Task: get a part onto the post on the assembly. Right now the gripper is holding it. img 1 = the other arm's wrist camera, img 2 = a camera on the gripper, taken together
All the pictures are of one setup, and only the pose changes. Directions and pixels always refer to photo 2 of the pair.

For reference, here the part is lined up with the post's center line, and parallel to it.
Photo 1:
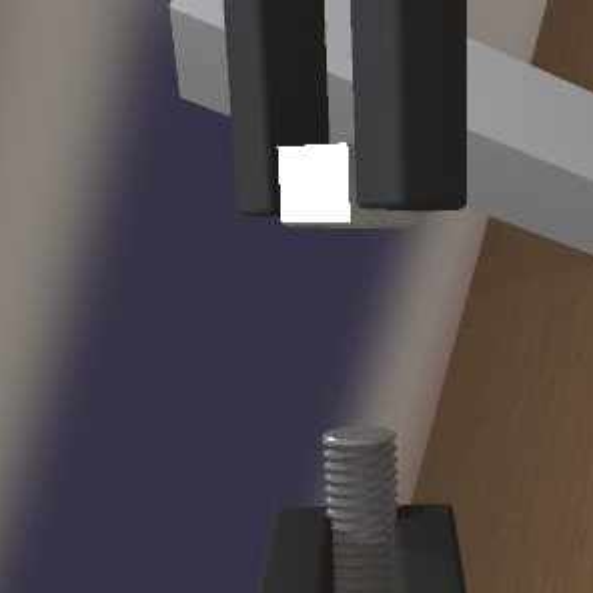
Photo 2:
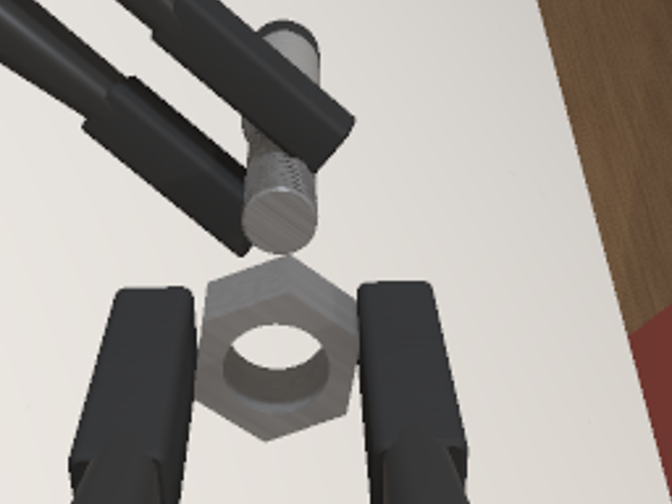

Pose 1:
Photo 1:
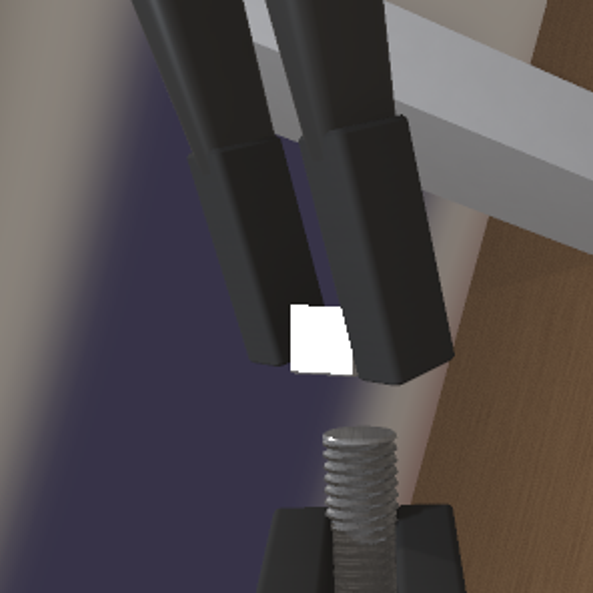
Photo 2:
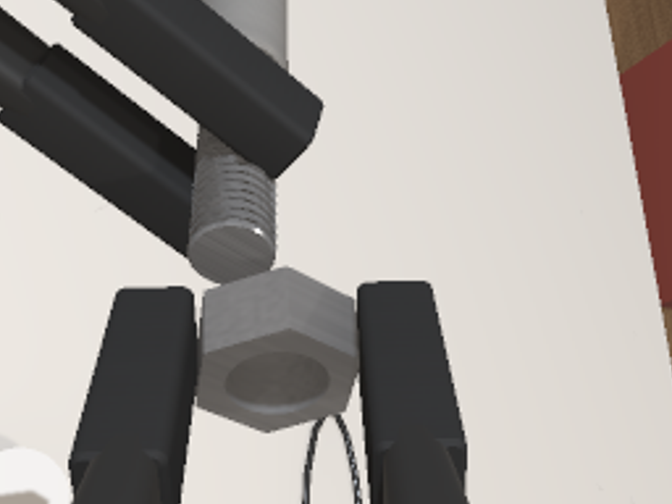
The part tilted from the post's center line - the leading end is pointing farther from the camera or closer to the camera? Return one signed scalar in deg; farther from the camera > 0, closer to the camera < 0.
-5
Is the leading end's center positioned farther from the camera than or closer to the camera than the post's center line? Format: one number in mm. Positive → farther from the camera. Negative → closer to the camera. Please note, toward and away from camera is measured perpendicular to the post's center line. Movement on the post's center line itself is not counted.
3
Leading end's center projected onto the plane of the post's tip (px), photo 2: [274, 275]
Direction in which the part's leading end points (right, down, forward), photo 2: [-0.11, -0.76, 0.64]

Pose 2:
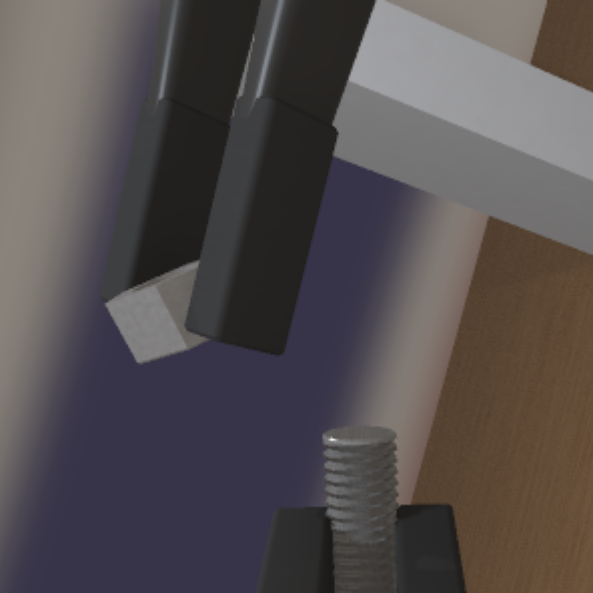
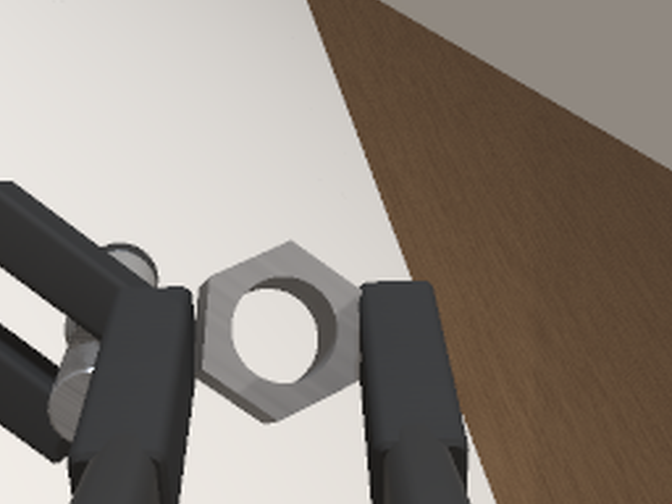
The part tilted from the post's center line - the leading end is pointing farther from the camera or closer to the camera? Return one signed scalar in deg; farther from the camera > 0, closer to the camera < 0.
22
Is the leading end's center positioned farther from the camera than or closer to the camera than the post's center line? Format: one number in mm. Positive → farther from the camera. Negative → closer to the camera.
-12
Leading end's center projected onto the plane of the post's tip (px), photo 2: [260, 311]
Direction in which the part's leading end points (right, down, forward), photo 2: [-0.31, 0.15, 0.94]
